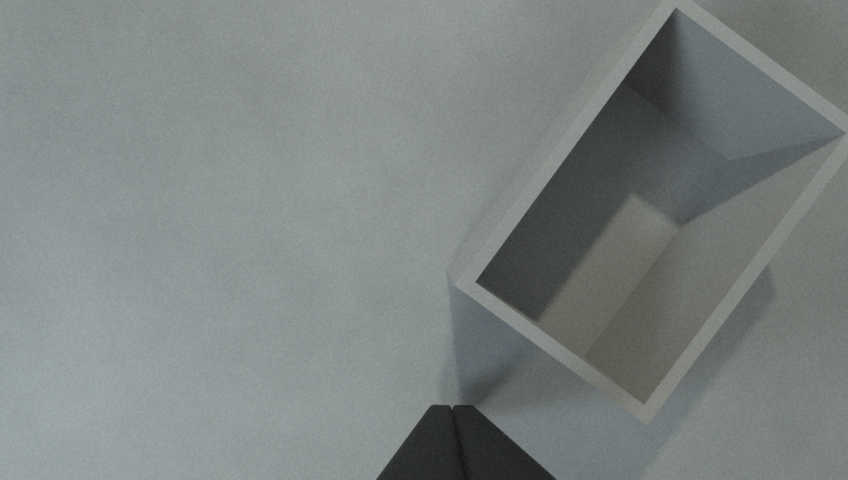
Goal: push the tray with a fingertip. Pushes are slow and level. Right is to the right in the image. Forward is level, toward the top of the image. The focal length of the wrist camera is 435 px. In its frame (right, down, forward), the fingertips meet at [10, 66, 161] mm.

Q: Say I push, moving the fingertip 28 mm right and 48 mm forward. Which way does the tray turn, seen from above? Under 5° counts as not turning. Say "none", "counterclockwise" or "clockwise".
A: none
